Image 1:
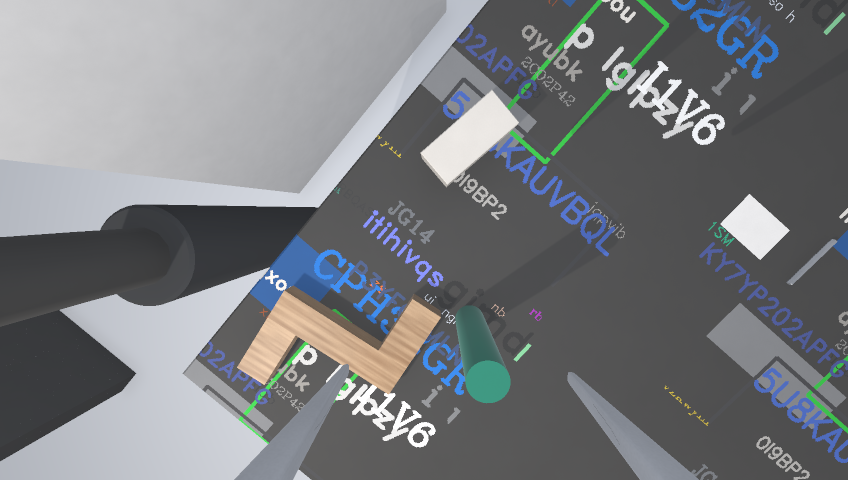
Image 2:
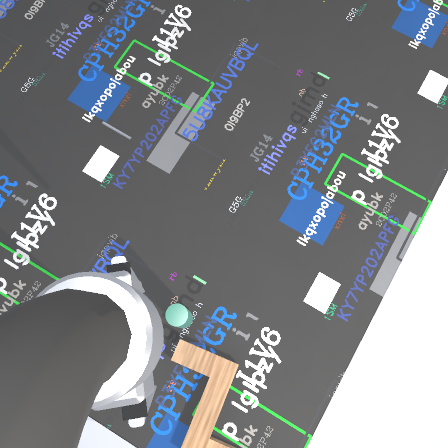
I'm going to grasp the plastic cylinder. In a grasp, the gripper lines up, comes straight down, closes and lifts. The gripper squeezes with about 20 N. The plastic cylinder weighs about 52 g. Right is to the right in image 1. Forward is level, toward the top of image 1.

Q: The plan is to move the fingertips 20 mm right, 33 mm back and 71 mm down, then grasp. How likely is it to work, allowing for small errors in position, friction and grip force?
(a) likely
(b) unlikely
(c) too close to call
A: c
